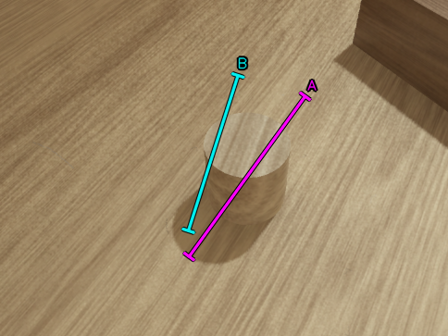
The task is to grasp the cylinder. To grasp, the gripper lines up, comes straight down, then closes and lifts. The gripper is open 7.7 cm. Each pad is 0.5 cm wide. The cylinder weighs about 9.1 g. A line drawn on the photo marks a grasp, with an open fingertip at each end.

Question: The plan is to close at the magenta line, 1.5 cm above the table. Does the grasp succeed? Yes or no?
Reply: Yes
